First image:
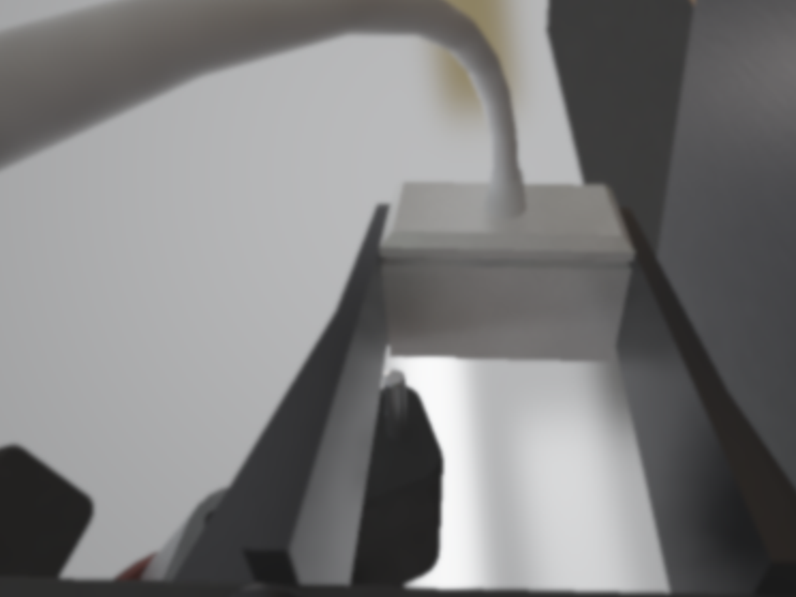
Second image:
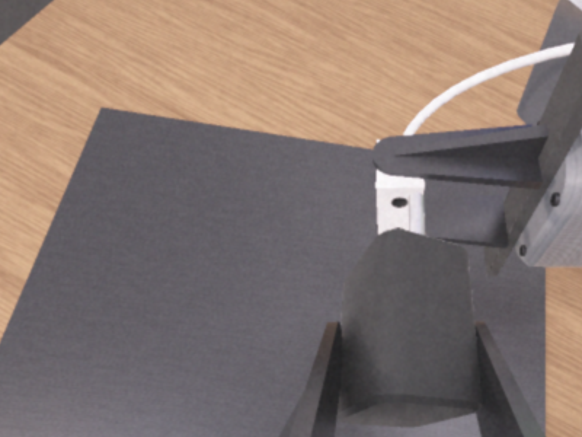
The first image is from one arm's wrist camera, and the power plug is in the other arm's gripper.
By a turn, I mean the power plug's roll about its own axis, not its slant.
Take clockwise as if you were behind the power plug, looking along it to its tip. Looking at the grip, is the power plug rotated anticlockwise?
no

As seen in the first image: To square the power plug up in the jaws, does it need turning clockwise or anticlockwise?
clockwise

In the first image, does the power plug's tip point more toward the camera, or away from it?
toward
